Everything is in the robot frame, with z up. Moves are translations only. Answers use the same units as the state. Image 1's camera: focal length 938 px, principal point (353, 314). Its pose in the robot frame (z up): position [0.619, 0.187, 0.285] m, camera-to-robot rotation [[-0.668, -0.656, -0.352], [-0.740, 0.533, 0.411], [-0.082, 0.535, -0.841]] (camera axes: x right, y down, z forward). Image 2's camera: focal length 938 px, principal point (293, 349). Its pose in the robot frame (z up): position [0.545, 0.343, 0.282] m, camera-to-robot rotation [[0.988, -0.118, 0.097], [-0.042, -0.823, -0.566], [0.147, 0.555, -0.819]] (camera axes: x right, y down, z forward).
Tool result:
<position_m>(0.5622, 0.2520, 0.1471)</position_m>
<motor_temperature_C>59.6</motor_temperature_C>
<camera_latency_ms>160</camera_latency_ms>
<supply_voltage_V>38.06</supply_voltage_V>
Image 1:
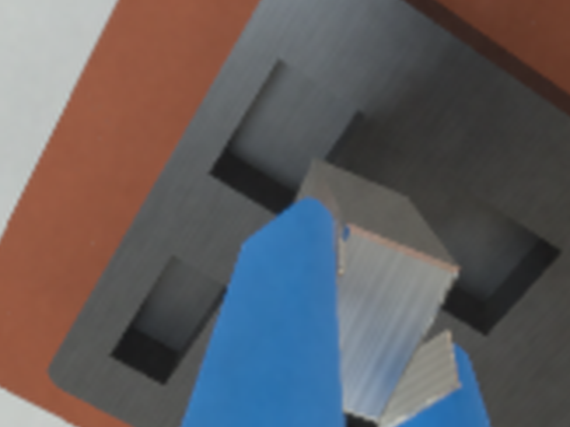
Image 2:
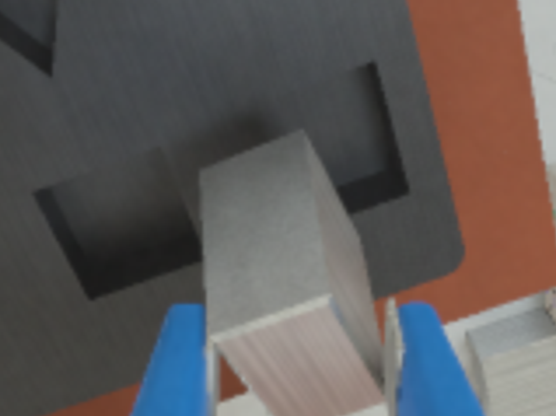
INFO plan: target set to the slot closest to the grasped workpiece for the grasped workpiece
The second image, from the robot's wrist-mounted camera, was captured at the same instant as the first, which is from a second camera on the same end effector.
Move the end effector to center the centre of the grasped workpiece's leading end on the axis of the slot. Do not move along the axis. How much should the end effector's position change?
(0.0169, 0.0008, 0.0000)
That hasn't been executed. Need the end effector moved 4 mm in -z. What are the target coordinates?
(0.5622, 0.2520, 0.1431)
